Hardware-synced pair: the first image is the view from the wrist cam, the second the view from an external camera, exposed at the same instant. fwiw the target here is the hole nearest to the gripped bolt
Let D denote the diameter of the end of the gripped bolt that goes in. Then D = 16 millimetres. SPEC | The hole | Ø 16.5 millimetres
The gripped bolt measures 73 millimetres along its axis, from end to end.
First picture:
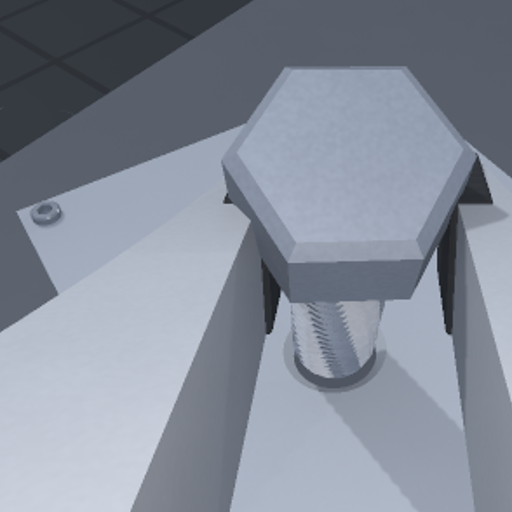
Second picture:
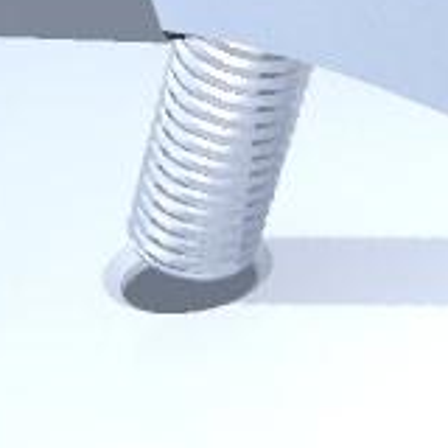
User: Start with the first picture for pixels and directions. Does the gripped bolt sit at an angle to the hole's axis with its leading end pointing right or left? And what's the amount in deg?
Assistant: left, 3°

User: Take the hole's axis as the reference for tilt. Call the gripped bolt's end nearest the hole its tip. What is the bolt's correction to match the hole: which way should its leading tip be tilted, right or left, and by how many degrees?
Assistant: Right, 3 degrees

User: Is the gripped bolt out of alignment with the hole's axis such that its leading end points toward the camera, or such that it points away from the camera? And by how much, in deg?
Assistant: away, 21°

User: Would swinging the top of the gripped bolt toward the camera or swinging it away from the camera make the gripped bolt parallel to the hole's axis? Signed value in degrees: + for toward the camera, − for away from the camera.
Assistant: -21

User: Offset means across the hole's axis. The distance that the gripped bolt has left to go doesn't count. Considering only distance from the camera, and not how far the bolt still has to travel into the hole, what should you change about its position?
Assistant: Move it farther from the camera

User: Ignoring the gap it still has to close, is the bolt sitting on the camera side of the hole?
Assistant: Yes

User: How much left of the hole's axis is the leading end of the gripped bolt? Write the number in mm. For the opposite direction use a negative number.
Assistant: 0
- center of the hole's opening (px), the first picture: (334, 348)
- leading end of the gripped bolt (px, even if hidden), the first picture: (333, 339)
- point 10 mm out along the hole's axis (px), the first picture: (333, 316)
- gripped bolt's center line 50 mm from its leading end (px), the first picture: (343, 234)
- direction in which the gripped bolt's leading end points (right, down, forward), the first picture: [-0.08, 0.43, 0.90]
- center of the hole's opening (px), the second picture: (188, 268)
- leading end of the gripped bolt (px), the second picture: (192, 239)
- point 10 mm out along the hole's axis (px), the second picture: (179, 198)
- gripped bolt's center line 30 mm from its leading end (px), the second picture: (244, 51)
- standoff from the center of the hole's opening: 5 mm
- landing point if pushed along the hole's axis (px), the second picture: (196, 272)
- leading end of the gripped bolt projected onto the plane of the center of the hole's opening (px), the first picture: (334, 354)

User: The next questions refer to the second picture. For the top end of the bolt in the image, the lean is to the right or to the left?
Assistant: right

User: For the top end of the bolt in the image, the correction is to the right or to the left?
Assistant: left
